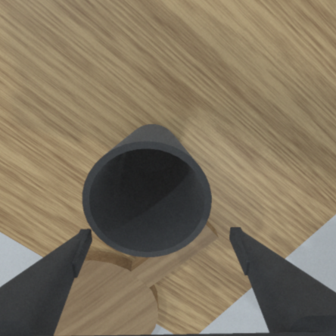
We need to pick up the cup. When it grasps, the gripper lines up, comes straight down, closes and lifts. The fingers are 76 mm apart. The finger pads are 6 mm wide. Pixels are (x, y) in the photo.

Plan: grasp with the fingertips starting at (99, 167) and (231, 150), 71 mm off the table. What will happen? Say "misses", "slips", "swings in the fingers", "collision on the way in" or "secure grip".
collision on the way in
